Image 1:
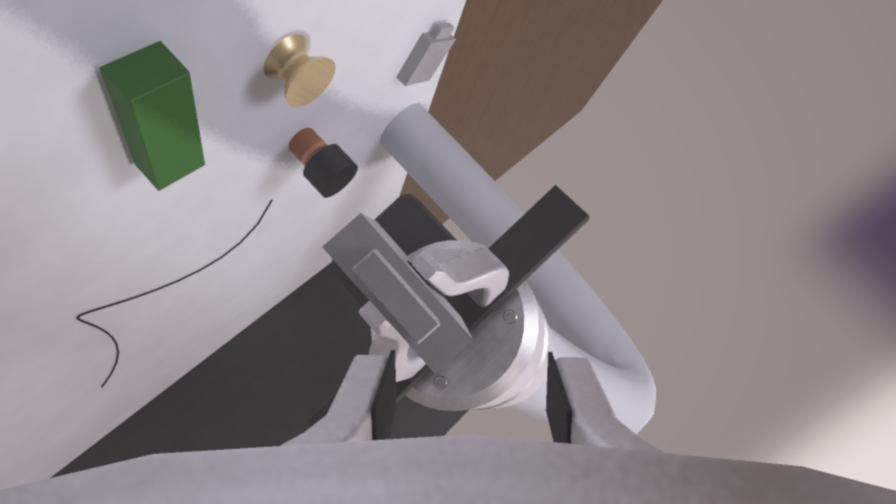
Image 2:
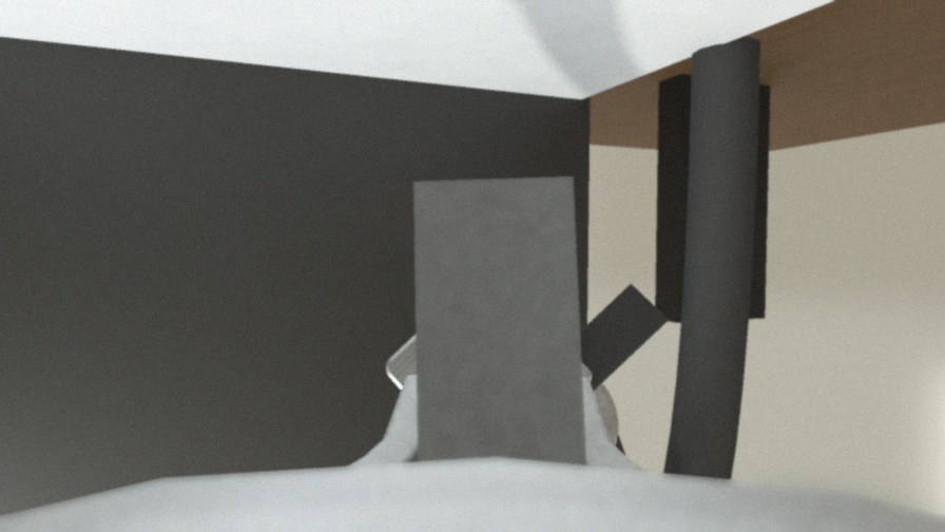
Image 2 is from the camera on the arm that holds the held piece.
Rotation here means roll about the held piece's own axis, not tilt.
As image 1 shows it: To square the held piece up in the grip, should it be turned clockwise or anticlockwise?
anticlockwise
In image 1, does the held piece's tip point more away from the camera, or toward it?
toward
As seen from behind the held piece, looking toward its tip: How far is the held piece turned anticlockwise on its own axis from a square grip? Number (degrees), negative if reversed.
+2
